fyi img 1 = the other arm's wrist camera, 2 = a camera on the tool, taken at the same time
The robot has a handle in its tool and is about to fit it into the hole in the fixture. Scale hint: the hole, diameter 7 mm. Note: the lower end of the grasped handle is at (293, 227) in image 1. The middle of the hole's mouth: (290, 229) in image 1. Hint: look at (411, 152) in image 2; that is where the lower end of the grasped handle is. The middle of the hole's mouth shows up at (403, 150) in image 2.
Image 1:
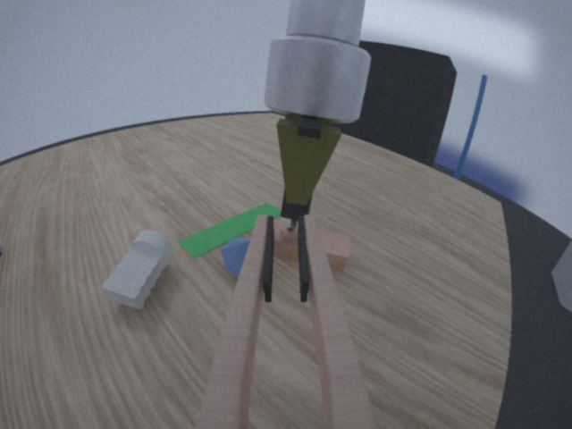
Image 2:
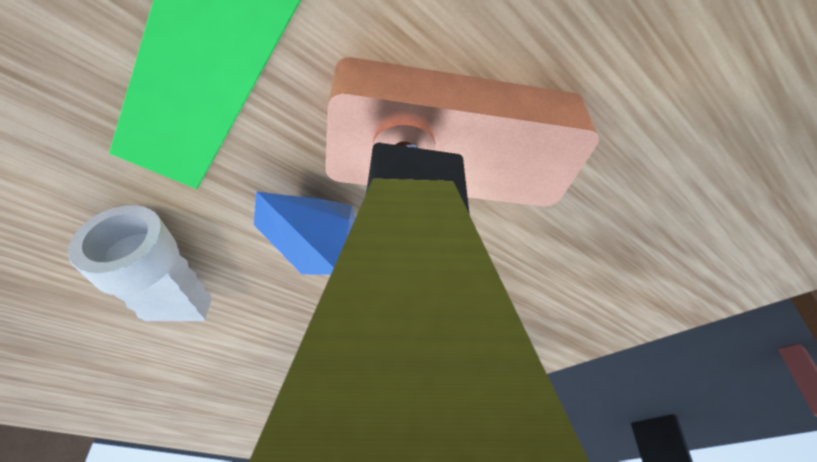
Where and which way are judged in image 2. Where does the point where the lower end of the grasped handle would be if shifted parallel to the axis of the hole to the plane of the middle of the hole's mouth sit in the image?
(411, 147)
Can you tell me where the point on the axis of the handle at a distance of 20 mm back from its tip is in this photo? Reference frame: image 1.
(296, 207)
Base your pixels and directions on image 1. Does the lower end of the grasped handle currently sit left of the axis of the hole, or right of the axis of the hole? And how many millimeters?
right, 2.1 mm
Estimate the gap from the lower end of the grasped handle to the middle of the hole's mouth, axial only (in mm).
2.2 mm
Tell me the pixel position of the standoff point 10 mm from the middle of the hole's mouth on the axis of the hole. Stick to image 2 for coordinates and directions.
(403, 173)
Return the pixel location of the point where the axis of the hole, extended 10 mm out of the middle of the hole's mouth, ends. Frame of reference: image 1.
(292, 220)
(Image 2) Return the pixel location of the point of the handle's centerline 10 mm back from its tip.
(411, 174)
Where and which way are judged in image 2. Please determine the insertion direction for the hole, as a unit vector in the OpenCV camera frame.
[0.00, -0.79, 0.61]
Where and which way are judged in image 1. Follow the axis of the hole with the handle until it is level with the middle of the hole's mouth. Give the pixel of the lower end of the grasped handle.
(292, 229)
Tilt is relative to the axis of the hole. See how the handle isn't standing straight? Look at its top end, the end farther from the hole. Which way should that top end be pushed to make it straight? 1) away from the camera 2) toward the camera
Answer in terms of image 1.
2
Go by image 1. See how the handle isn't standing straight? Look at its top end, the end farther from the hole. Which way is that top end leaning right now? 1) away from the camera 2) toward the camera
1
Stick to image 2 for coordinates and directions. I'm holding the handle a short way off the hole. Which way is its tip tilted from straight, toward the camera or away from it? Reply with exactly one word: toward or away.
away
